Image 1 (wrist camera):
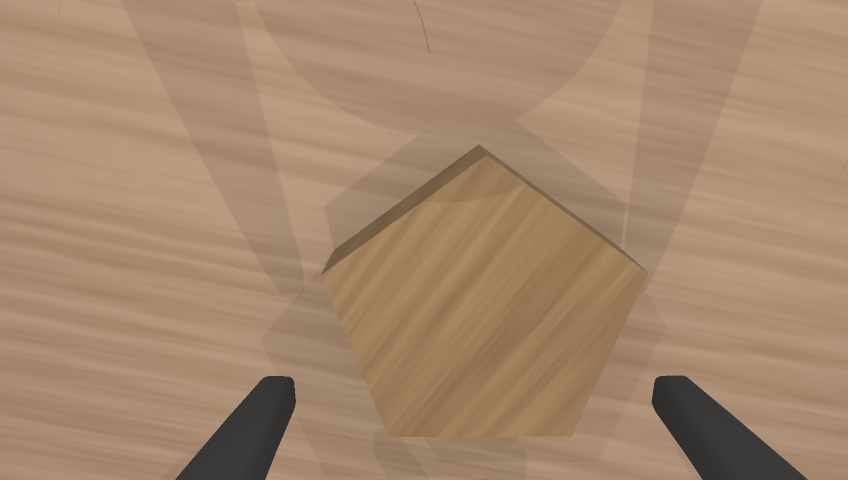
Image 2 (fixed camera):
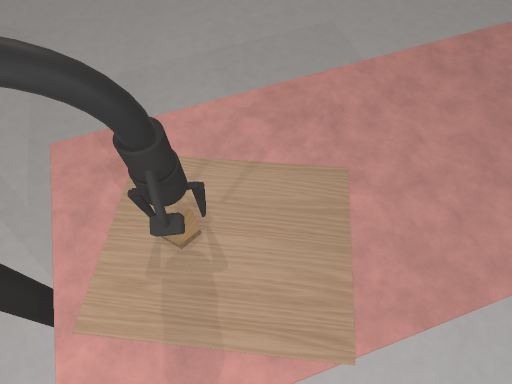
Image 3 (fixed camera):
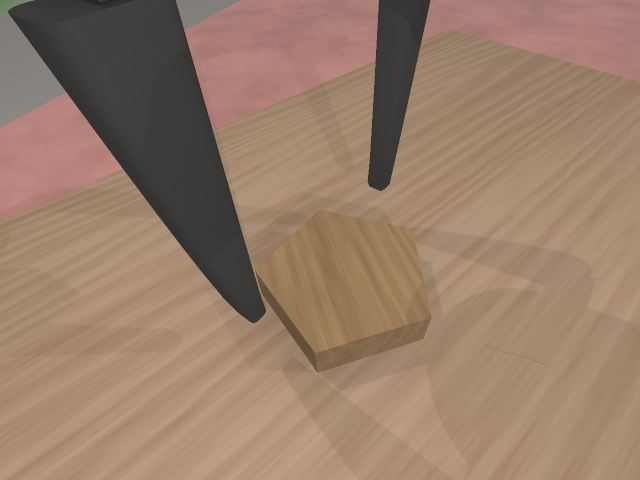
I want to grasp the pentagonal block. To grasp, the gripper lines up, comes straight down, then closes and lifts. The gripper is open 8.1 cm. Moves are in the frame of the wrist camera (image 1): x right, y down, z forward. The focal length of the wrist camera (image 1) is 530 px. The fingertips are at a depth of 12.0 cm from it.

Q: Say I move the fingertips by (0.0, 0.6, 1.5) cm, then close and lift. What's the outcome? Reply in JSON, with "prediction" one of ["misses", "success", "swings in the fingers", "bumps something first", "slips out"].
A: {"prediction": "success"}

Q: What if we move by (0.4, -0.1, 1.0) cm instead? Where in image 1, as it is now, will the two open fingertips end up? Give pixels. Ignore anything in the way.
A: (320, 375) and (651, 375)
